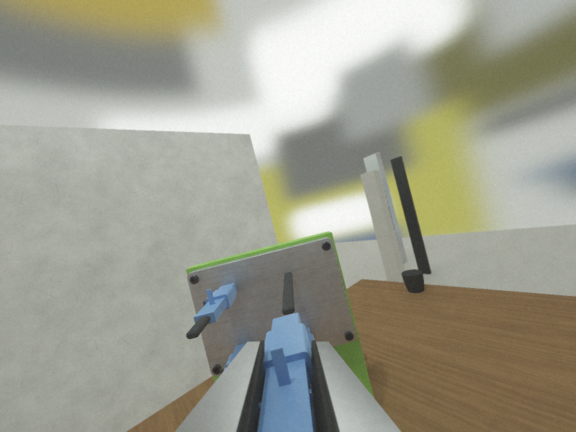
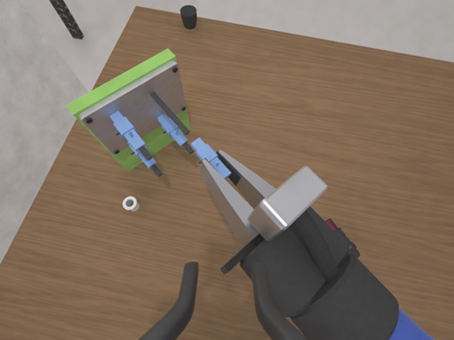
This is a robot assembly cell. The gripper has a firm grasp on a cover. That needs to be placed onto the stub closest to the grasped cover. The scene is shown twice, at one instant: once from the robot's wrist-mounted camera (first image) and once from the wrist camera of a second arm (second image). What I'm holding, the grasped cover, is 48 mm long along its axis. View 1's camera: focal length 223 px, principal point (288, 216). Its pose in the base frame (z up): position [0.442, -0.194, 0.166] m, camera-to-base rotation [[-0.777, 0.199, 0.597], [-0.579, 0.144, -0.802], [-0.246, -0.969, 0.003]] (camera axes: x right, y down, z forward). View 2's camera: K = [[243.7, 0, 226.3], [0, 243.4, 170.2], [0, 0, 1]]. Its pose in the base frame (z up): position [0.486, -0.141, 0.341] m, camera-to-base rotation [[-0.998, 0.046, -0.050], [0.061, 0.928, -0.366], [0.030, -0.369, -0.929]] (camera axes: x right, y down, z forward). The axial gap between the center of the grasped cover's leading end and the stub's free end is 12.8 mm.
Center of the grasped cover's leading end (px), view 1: (287, 325)
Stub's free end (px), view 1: (288, 311)
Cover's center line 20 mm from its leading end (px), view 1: (287, 356)
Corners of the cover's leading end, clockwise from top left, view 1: (272, 318), (298, 312), (303, 331), (277, 338)
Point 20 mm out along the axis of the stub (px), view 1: (288, 334)
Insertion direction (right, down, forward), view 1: [0.00, 0.00, 1.00]
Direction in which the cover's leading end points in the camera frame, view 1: [0.00, 0.00, 1.00]
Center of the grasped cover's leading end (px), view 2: (195, 142)
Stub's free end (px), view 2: (187, 133)
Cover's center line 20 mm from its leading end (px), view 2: (208, 156)
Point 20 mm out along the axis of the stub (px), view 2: (200, 147)
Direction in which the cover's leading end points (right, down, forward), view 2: [-0.64, -0.72, 0.26]
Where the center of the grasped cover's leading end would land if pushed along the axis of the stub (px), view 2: (187, 133)
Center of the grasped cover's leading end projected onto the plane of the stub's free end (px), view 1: (287, 311)

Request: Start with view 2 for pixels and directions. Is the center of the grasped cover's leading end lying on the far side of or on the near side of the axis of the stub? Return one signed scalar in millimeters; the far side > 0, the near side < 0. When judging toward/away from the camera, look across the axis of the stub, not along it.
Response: 0.0

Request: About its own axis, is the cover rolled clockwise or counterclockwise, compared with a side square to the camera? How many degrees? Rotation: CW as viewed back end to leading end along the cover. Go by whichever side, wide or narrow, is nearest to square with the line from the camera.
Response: Unclear from this view: somewhere between 46° clockwise and 2° clockwise. A closer look or another angle would help.

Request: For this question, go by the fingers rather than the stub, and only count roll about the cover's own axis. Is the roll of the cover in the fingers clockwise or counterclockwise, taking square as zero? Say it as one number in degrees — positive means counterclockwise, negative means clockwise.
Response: 14

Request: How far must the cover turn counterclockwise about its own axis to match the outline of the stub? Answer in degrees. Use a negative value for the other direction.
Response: 0
